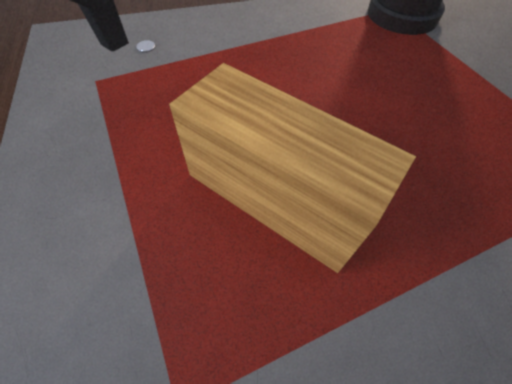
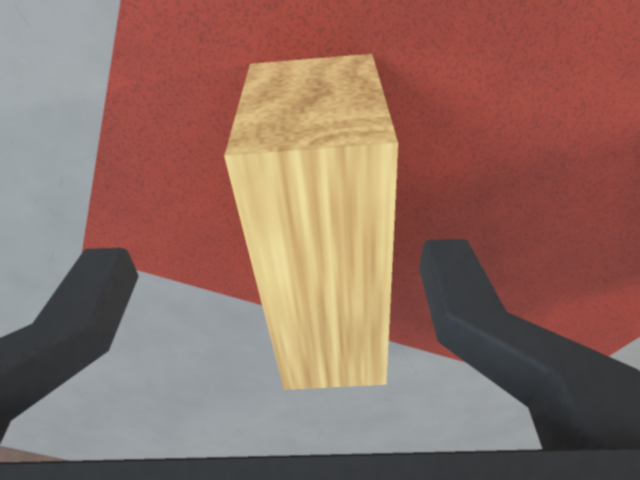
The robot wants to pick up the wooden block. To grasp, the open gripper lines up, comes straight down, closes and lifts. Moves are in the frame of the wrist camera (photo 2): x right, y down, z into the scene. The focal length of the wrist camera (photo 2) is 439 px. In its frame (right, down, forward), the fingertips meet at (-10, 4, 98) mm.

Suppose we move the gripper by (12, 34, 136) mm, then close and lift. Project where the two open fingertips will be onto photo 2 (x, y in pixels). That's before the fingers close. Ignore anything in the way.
(265, 314) and (385, 311)

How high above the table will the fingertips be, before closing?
45 mm

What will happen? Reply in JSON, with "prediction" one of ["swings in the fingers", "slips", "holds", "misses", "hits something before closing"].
{"prediction": "holds"}

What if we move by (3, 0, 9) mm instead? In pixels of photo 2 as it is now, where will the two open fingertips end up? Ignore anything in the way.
(160, 261) and (423, 255)

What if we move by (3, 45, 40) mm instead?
(197, 400) and (401, 395)

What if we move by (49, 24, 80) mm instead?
(338, 313) and (496, 309)

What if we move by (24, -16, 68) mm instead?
(272, 212) and (442, 208)

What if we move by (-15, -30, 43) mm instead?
(144, 162) and (344, 157)

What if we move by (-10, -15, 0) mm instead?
(87, 197) and (374, 190)

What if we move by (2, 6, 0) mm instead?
(141, 288) and (429, 281)

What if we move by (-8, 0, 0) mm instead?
(95, 264) and (383, 257)
